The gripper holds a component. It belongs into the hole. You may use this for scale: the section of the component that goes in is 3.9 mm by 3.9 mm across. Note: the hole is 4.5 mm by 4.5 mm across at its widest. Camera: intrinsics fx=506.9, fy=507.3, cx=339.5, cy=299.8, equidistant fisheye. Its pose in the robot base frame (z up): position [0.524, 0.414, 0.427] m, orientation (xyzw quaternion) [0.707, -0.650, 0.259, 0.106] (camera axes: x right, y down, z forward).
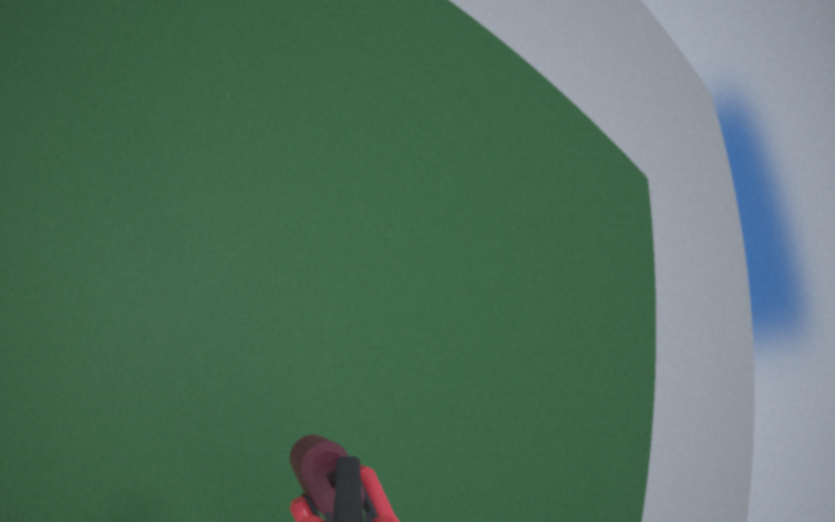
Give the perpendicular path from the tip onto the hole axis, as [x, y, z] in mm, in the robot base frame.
[-4.6, 2.6, -1.0]
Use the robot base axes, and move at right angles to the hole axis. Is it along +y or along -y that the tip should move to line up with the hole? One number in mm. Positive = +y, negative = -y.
2.6
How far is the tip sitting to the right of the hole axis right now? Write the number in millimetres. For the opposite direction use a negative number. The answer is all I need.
2.9
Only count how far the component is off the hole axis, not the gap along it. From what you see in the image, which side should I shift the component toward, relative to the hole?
The left
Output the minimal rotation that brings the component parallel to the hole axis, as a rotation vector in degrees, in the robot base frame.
[18, 10, -1]
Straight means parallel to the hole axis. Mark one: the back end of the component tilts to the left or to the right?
left
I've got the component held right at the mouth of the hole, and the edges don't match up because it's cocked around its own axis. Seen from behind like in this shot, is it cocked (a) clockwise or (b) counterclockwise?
a
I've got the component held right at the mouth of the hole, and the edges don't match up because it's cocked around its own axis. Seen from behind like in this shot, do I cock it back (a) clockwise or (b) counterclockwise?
b
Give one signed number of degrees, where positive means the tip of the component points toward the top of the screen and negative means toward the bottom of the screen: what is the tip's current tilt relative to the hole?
9
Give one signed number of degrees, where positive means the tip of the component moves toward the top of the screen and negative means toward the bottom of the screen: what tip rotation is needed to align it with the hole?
-9
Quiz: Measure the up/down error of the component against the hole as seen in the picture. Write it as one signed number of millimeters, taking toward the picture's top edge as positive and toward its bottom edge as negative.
+4.5 mm
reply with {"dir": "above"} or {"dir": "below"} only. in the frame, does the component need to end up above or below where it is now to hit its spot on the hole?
{"dir": "below"}
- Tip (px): (348, 462)
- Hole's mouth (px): (335, 478)
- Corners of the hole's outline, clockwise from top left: (325, 474), (339, 467), (346, 481), (332, 488)
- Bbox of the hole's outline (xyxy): [325, 467, 346, 488]
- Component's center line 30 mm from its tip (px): (348, 509)
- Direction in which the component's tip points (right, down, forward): [0.01, -0.03, 1.00]
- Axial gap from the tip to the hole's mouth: 1.8 mm
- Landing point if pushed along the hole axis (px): (346, 461)
